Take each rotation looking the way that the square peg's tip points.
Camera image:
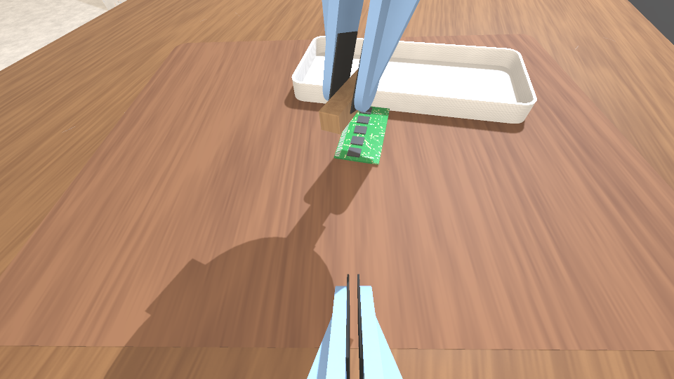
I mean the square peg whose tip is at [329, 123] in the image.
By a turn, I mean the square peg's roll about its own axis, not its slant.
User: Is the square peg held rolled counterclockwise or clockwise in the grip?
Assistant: clockwise
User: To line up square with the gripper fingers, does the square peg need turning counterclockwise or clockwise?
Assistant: counterclockwise
